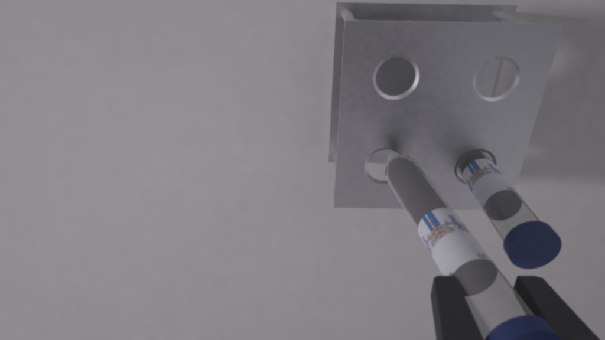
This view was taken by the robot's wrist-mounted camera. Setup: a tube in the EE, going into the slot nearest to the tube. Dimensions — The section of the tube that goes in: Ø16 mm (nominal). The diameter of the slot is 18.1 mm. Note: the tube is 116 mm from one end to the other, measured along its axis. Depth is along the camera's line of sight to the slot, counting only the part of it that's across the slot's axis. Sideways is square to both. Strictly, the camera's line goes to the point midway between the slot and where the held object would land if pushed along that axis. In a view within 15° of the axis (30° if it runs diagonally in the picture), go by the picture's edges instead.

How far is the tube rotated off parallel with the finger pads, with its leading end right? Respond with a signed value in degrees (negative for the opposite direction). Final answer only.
-7

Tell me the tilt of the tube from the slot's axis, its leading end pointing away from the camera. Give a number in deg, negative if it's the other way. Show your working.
Leading end at (391, 156)
50 mm back along its center line: (430, 214)
If it were straight, that would be at (414, 215)
The difference has a component of 5.3 px away from the camera
At about 2.03 px/mm, that's 5.3 / 2.03 = 2.6 mm
Its back end leans asin(2.6 / 50) = 3° that way, so its leading end points toward the camera
Answer: -3

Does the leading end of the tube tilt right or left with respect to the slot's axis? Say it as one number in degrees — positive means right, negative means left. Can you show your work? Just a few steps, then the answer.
Leading end at (391, 156)
50 mm back along its center line: (430, 214)
If it were straight, that would be at (414, 215)
The difference has a component of 15.4 px right
At about 2.59 px/mm, that's 15.4 / 2.59 = 5.9 mm
Its back end leans asin(5.9 / 50) = 7° that way, so its leading end points left
Answer: -7

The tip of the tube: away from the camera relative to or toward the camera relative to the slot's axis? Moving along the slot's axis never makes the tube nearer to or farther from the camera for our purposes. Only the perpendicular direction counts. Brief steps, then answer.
Leading end at (391, 156), slot at (385, 166)
Gap along the axis ≈ 0.4 mm
Pushed straight in, it lands at (391, 156)
Its miss has a component of 6.8 px toward the camera
Scale that way ≈ 1.73 px/mm
Offset = 6.8 / 1.73 = 3.9 mm
Answer: Toward
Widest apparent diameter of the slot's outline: 36 px
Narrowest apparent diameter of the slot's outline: 31 px
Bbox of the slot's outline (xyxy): [367, 150, 403, 181]
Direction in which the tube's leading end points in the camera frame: [-0.13, -0.48, 0.87]
